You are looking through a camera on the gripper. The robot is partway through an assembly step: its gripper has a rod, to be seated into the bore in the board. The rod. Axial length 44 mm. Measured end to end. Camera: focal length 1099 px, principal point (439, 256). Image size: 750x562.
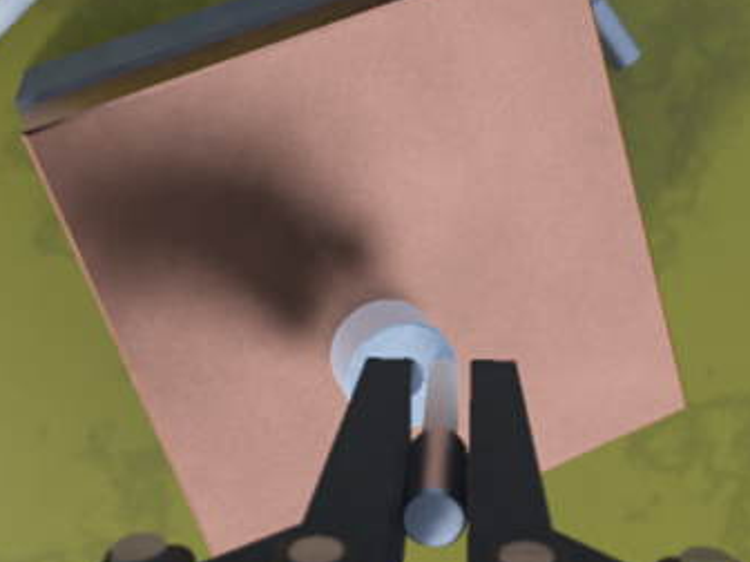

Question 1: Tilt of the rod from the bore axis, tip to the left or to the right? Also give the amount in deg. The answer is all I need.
20° right
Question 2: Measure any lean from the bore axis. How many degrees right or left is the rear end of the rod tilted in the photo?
20° left.
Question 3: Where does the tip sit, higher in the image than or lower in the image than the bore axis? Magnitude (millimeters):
1 mm higher
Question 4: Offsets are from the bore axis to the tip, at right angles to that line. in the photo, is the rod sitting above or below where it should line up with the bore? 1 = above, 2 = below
1
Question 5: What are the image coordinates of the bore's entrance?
(403, 378)
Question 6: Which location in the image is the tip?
(444, 373)
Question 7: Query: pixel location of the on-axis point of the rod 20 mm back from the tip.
(440, 429)
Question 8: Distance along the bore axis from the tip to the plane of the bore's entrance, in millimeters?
2 mm
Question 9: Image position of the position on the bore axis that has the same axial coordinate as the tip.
(407, 383)
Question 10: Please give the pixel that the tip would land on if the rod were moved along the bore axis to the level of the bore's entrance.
(440, 368)
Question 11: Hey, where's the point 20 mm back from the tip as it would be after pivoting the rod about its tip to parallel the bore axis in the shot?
(490, 428)
